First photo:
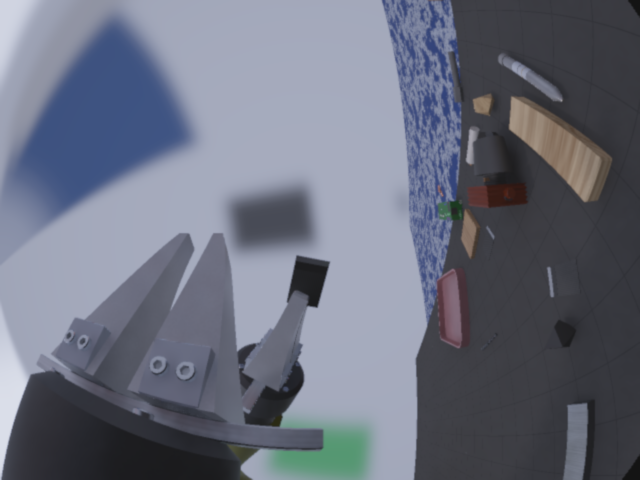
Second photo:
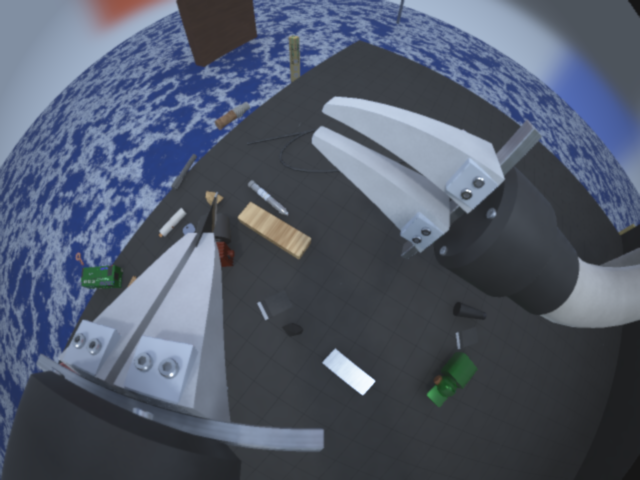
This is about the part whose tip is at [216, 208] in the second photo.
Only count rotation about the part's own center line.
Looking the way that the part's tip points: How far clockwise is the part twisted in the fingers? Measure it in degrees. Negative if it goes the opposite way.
17
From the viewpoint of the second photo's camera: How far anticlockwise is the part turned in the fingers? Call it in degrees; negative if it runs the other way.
-17
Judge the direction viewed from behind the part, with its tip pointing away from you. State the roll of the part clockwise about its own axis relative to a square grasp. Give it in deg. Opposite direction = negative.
17
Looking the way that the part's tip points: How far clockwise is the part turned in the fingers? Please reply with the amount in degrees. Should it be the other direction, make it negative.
17
